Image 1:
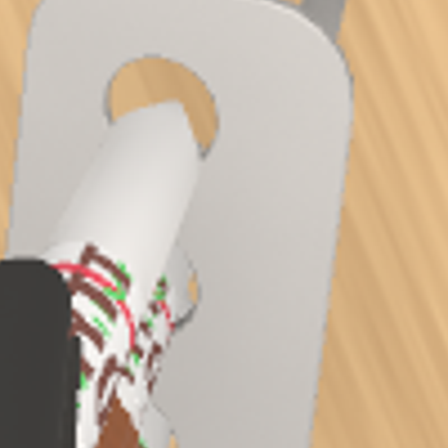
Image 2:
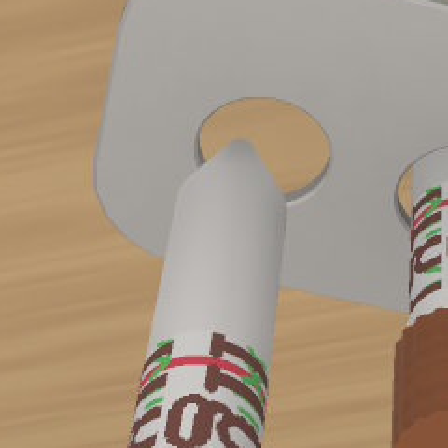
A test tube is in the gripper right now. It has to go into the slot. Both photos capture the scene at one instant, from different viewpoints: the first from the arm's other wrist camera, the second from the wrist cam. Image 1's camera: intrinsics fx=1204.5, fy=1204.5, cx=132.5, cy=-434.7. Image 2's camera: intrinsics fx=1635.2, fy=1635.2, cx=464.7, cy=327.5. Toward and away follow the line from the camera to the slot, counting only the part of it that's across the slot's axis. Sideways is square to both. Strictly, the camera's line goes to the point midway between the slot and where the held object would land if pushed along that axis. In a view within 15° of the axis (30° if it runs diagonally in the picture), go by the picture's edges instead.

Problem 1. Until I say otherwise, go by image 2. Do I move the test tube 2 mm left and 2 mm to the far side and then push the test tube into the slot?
Not yet. That move goes the wrong way. Move the test tube 2 mm right and 2 mm to the far side. Then guide it straight in.
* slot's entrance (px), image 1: (159, 115)
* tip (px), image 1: (173, 111)
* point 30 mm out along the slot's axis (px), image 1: (75, 289)
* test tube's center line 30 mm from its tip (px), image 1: (90, 290)
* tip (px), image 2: (240, 149)
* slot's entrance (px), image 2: (263, 154)
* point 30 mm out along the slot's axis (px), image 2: (235, 366)
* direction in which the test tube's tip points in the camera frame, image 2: [-0.01, -0.68, 0.74]
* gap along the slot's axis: 3 mm
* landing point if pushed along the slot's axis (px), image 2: (243, 132)
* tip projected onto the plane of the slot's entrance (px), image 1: (179, 99)
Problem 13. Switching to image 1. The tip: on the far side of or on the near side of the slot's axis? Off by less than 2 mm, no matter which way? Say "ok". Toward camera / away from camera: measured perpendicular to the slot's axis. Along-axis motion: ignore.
near side
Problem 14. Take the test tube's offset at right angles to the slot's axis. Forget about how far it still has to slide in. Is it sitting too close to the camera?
Yes
